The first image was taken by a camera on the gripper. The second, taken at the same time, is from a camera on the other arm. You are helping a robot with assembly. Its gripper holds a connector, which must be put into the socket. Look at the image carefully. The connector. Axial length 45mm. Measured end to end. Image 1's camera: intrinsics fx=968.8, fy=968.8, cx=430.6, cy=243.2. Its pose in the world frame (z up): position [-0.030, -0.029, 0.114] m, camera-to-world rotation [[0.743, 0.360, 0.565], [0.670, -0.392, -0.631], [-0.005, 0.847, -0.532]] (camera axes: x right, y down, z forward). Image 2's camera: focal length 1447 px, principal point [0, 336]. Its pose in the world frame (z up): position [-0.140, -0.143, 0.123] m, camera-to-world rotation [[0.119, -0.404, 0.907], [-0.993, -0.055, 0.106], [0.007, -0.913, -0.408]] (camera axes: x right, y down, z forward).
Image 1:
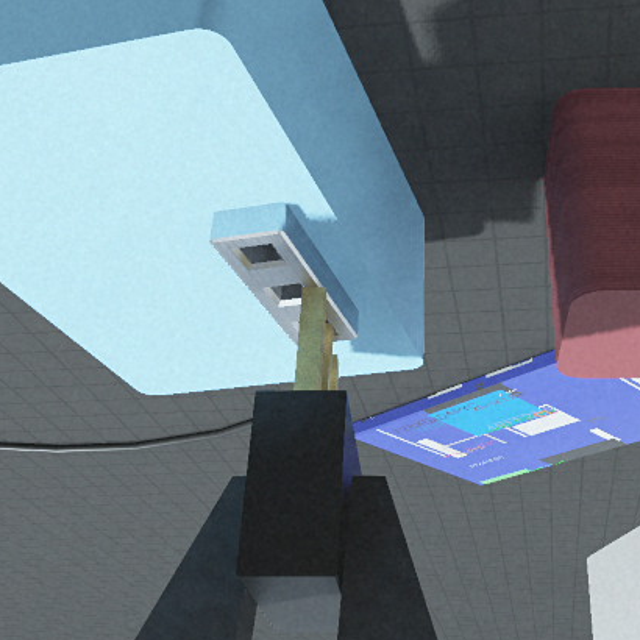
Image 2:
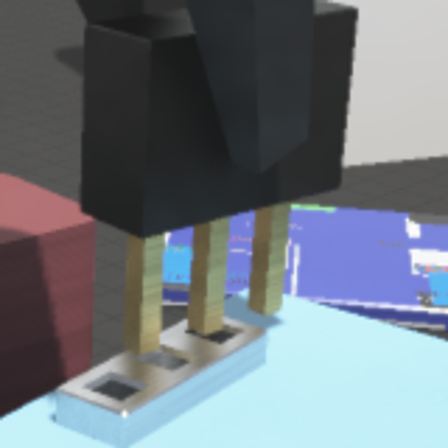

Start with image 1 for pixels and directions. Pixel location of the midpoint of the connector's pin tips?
[322, 327]
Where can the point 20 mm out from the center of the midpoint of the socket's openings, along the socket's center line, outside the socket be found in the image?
[278, 412]
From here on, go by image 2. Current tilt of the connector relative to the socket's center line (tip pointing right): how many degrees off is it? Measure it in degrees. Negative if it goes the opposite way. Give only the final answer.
0
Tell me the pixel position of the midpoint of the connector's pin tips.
[204, 328]
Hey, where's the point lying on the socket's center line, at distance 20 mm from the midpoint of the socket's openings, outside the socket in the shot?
[175, 221]
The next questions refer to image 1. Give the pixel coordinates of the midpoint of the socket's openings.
[289, 295]
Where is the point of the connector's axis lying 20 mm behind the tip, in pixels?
[314, 440]
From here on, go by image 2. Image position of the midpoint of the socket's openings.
[166, 357]
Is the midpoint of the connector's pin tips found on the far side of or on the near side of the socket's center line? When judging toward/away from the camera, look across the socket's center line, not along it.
Far side
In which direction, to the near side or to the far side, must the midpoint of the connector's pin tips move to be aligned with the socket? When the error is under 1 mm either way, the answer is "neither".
Near side
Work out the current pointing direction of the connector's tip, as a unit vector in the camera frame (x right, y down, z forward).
[0.00, 0.91, 0.41]
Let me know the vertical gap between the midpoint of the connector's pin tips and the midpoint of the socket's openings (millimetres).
0.2
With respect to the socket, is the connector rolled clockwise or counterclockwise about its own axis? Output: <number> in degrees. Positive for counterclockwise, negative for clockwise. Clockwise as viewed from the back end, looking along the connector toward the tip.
-14
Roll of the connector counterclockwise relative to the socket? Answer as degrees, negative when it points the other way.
-14
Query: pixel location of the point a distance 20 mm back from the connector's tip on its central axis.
[213, 196]
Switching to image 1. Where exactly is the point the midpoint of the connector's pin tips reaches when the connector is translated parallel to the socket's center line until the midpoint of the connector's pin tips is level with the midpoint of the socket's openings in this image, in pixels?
[322, 326]
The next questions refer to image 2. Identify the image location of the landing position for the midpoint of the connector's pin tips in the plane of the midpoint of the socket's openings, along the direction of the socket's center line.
[204, 329]
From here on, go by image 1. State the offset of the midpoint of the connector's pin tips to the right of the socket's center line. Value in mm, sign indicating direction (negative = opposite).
5.8
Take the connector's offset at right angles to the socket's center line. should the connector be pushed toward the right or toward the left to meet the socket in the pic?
toward the left
